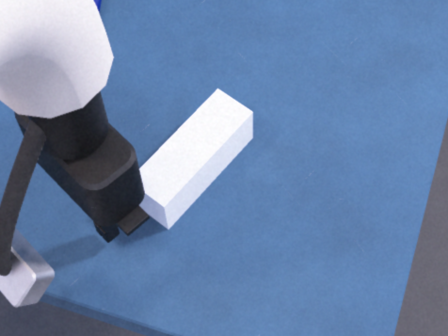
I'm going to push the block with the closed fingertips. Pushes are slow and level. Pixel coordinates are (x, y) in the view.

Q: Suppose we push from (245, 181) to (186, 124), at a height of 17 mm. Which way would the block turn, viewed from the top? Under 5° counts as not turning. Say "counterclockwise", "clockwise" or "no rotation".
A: counterclockwise
